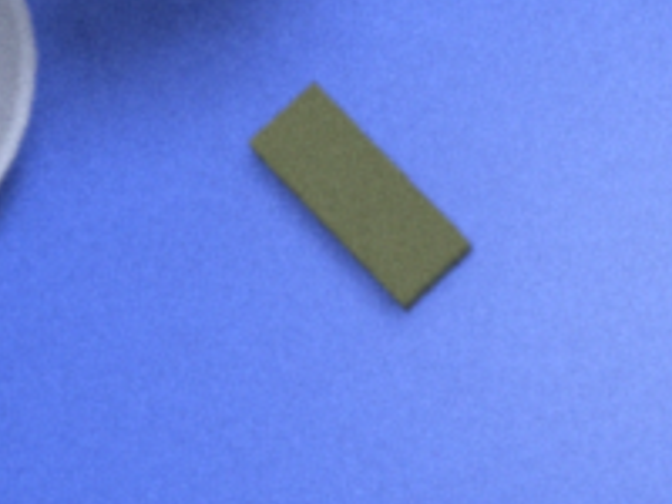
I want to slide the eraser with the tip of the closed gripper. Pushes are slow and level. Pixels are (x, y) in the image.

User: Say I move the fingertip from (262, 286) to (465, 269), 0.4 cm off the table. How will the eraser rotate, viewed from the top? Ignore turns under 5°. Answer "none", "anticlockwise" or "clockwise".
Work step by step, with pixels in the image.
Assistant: In the image, it goes mostly right.
The center of mass is at (360, 196).
The push's line passes below the center of mass.
Pushing right, below the center of mass, turns it counterclockwise.
Answer: anticlockwise
